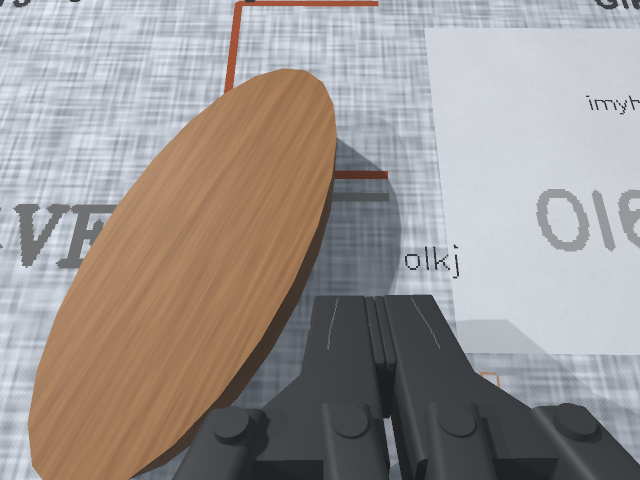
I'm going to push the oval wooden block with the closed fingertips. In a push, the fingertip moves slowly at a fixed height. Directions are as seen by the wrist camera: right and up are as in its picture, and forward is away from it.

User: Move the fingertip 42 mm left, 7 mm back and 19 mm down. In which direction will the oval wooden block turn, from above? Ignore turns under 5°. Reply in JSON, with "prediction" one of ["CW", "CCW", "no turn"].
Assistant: {"prediction": "CW"}
